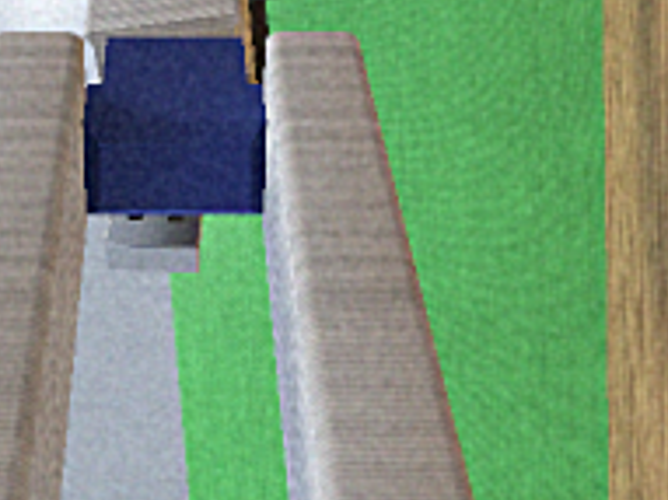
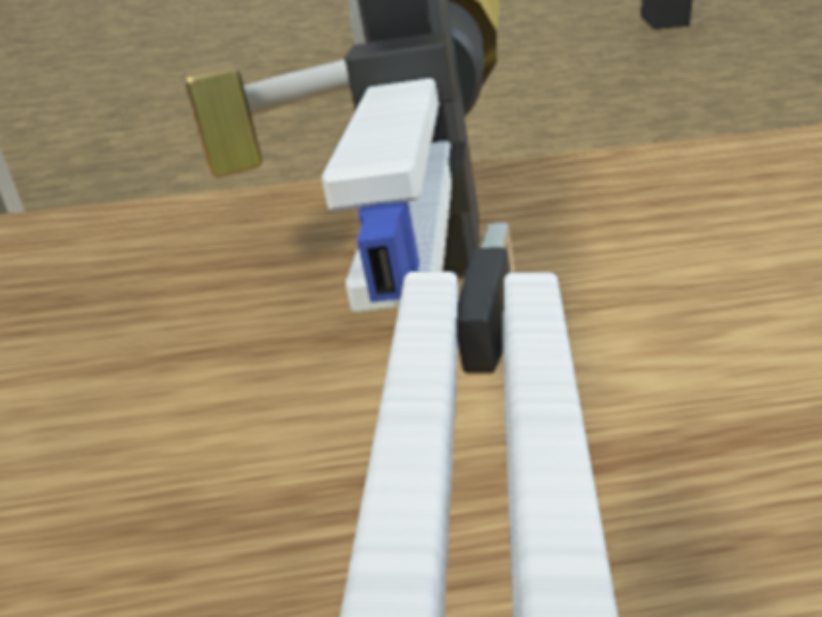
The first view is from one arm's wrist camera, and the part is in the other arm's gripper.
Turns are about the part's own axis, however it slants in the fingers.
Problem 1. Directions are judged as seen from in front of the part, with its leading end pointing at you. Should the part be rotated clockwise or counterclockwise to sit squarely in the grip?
counterclockwise
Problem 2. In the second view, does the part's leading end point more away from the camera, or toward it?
away
